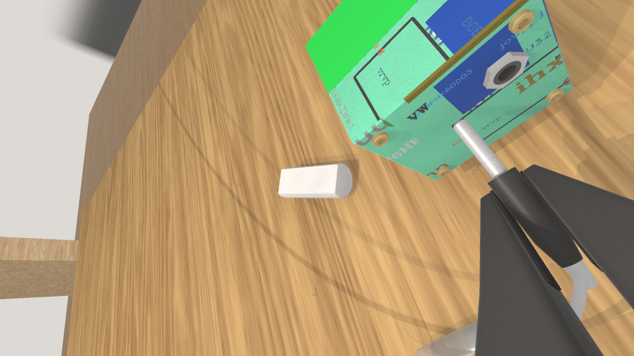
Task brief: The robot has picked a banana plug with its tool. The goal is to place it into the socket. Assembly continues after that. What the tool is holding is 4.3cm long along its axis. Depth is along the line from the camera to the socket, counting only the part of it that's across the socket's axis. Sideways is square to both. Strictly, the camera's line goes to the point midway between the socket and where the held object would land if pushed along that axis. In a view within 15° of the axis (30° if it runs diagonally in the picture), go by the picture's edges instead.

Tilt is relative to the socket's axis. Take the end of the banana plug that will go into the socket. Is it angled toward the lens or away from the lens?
Toward the lens

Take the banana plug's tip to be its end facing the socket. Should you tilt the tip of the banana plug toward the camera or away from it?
away

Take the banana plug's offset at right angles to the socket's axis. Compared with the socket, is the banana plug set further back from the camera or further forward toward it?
Further back

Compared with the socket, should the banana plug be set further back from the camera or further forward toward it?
Further forward

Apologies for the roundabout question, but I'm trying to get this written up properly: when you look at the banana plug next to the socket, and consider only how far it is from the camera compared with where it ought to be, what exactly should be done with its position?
Move it closer to the camera

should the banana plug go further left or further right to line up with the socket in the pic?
further right

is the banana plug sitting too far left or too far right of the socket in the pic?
too far left
